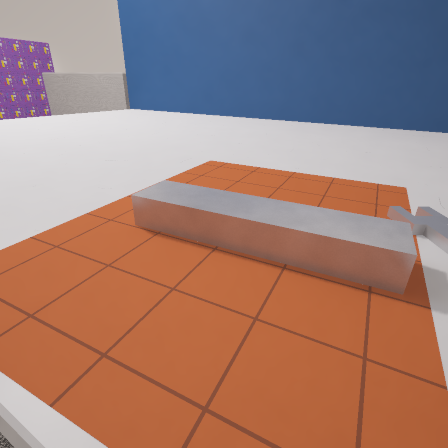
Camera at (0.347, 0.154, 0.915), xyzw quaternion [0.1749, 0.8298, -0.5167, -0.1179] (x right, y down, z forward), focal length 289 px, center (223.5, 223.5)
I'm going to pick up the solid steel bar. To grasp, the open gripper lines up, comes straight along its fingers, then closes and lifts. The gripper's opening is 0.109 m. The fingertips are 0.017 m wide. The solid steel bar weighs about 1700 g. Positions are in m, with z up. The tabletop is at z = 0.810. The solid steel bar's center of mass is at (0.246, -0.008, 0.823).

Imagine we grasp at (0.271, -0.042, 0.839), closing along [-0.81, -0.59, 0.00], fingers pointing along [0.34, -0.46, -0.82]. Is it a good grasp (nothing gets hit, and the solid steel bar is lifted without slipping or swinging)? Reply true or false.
false
